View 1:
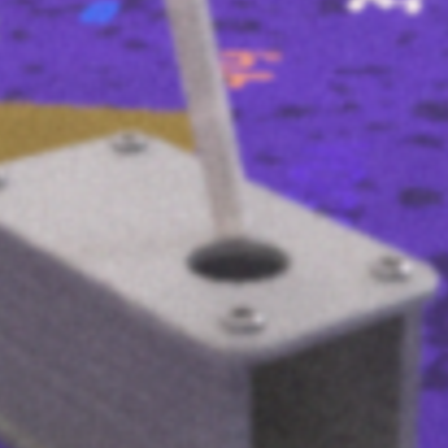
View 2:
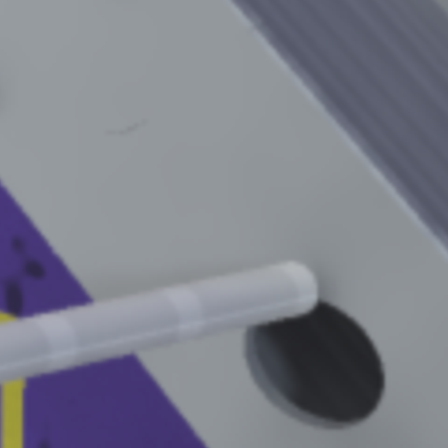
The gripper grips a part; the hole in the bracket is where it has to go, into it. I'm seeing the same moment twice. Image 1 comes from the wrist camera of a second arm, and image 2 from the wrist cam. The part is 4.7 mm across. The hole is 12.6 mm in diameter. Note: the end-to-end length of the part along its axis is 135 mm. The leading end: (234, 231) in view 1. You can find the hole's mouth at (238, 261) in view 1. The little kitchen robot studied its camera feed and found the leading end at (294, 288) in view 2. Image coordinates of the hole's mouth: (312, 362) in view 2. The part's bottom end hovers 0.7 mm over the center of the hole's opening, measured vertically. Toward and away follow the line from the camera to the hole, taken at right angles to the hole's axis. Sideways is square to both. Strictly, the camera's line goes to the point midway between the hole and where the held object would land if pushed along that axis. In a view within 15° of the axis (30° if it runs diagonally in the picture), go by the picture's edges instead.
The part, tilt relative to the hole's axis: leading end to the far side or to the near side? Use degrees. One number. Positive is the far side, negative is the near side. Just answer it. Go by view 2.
-3
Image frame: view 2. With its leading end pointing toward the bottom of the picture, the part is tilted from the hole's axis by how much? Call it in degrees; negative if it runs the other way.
14
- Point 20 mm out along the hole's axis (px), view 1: (237, 99)
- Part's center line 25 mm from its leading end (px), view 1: (191, 28)
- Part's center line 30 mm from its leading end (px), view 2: (38, 344)
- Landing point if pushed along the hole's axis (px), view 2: (299, 285)
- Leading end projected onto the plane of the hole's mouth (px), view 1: (234, 236)
